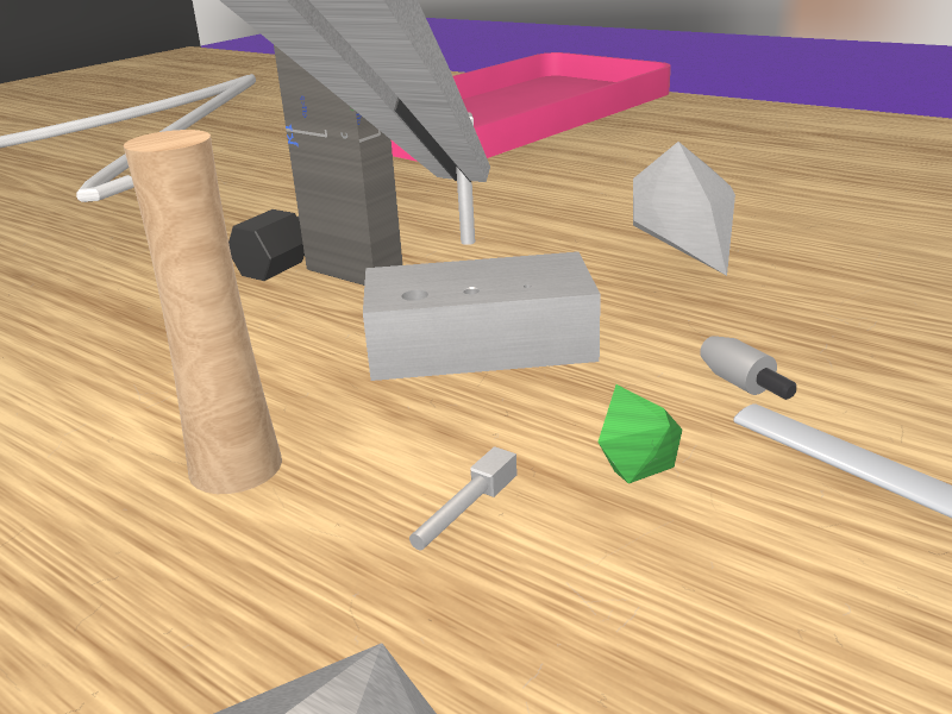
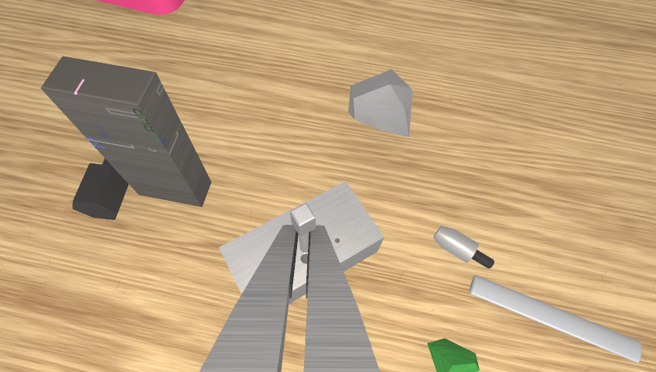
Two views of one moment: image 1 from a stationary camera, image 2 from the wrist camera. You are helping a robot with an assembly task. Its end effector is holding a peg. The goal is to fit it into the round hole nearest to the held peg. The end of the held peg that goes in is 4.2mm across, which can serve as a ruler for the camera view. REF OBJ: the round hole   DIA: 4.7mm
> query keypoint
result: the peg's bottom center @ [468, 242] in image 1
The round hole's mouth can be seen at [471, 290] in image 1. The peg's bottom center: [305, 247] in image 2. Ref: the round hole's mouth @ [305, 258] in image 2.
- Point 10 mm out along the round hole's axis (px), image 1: [469, 260]
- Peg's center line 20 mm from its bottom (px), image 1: [464, 176]
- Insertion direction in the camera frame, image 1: [0.05, 0.88, 0.47]
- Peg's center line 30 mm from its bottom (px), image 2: [303, 221]
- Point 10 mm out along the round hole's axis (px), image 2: [305, 251]
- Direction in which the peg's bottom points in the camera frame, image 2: [-0.03, 0.46, 0.89]
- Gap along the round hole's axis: 15.7 mm
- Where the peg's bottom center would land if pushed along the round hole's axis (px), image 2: [305, 258]
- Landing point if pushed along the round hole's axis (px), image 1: [470, 290]
